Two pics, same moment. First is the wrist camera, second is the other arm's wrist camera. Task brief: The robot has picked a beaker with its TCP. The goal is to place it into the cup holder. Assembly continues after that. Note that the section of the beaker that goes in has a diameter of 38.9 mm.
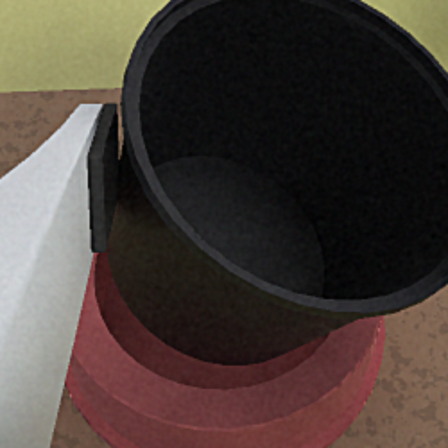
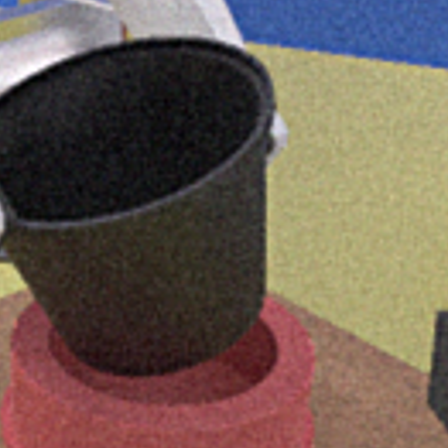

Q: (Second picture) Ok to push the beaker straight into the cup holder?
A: No. Tilt the beaker's back end 16° right and 11° away from the camera, pivoting on its bottom. Then guide it straight in.
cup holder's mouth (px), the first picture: (219, 271)
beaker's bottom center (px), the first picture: (220, 254)
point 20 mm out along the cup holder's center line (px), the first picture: (220, 207)
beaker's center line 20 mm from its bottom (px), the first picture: (264, 196)
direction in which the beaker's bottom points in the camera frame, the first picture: [-0.33, 0.51, 0.79]
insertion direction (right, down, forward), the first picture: [0.00, 0.59, 0.81]
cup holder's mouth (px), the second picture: (162, 339)
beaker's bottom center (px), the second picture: (162, 302)
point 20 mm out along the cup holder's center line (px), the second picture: (170, 244)
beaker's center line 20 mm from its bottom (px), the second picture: (136, 216)
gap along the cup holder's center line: 7.5 mm
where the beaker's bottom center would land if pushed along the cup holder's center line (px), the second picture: (159, 337)
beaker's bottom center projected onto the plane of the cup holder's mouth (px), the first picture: (219, 276)
